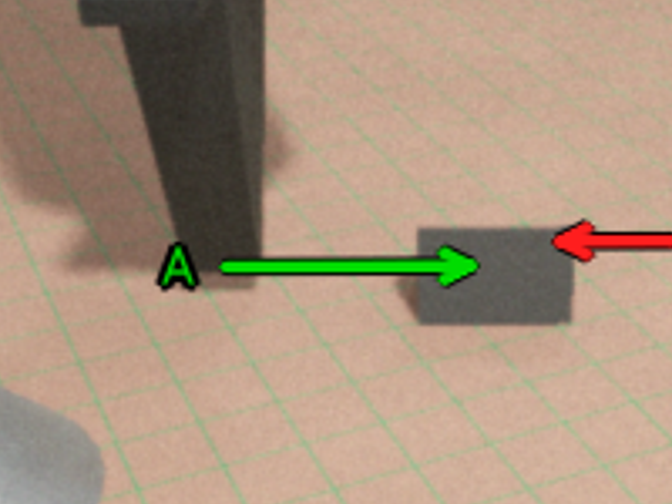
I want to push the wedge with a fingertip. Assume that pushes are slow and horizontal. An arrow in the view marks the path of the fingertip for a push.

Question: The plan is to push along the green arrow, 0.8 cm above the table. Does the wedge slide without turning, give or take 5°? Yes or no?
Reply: Yes
